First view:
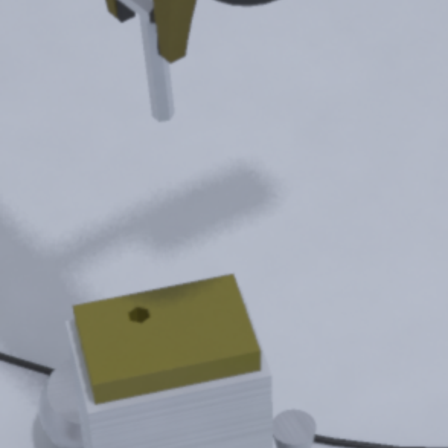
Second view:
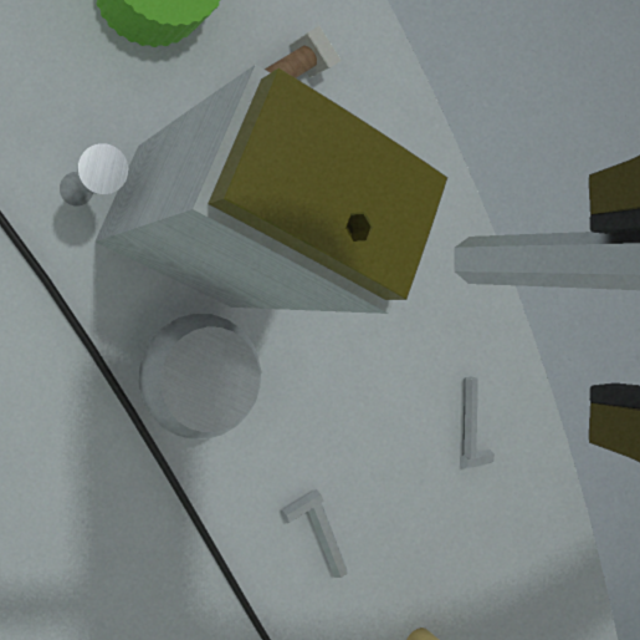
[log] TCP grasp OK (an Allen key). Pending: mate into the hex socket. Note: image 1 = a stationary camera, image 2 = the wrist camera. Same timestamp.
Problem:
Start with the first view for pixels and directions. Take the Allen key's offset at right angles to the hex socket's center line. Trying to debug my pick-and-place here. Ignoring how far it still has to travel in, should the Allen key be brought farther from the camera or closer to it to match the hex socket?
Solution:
Closer
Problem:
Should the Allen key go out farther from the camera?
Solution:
No
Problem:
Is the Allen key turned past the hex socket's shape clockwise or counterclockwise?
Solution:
counterclockwise
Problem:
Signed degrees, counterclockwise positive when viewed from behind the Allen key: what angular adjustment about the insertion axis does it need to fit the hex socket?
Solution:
-23.9
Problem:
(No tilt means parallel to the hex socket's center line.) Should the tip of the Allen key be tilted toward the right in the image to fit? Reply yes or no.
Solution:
no
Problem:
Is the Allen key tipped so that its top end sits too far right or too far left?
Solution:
left
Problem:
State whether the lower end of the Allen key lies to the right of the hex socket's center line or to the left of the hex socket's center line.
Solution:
right
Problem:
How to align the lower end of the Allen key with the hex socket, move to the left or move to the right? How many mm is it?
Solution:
14.9 mm left
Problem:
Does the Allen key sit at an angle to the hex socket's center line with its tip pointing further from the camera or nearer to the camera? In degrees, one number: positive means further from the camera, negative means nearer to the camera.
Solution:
-0.9
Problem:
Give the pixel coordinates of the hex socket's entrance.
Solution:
[139, 314]
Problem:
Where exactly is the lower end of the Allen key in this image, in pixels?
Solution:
[163, 115]
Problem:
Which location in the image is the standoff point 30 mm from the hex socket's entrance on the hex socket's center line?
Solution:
[133, 258]
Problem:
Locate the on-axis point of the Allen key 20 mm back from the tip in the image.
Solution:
[158, 71]
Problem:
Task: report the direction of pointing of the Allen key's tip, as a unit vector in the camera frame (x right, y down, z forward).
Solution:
[0.09, 0.70, 0.71]
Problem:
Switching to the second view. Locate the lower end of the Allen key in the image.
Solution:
[467, 260]
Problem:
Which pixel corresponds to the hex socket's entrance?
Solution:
[359, 227]
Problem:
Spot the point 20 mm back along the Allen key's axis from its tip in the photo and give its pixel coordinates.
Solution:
[553, 260]
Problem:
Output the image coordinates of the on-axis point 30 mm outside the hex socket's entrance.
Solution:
[425, 217]
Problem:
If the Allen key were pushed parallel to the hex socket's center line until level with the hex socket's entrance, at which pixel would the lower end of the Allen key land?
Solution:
[276, 271]
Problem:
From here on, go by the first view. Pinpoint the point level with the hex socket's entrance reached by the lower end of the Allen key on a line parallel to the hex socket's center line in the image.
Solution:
[174, 263]
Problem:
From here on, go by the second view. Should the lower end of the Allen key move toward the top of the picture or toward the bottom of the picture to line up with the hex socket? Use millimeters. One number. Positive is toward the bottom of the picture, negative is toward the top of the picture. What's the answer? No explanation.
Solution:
-9.3
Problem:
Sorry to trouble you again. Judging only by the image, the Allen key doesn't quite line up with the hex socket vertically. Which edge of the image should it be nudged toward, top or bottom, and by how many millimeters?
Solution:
Top, 9.3 mm
